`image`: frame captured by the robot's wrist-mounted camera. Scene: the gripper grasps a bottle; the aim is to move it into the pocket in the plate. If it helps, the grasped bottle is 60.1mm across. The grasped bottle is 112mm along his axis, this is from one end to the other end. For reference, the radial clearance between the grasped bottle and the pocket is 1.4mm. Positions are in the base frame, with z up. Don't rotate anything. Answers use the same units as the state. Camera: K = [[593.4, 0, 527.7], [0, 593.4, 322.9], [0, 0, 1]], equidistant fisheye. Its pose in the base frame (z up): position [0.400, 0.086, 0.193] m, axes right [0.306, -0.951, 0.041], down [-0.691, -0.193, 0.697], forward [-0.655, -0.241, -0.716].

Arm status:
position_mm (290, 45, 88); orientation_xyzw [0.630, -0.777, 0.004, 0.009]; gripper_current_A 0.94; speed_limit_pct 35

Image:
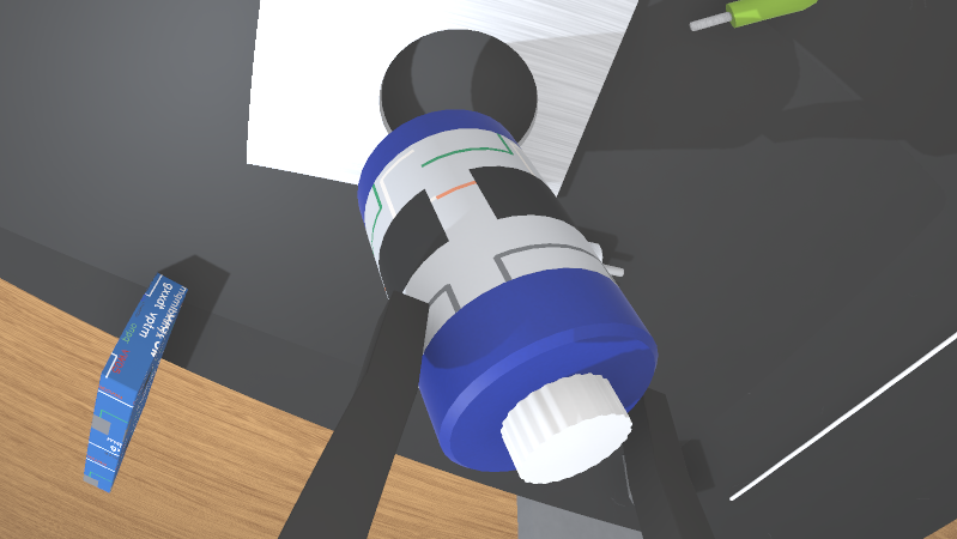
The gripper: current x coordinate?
290 mm

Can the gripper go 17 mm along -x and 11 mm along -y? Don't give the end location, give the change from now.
(-17, -11, 0)

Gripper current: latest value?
0.94 A

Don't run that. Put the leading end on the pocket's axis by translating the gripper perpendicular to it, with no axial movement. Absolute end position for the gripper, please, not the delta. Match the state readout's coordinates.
(305, 44, 88)
